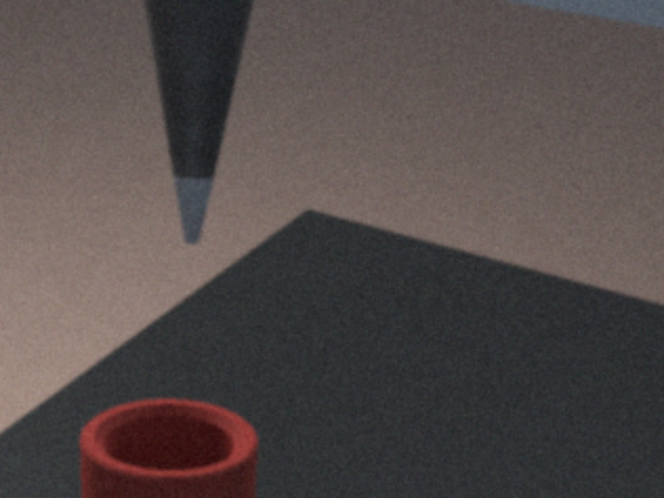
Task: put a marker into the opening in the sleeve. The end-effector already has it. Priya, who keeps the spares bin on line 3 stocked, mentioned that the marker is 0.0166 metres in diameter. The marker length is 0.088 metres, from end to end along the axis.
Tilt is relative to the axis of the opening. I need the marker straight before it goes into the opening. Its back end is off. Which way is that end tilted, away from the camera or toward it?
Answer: Away from the camera.
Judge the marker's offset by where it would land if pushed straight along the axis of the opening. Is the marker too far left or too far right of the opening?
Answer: right
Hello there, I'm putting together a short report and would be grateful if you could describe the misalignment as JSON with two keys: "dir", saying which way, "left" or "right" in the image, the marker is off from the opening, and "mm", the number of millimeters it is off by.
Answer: {"dir": "right", "mm": 2.4}
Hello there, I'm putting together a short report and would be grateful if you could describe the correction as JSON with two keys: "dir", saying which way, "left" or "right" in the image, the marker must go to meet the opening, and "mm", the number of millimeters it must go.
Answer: {"dir": "left", "mm": 2.4}
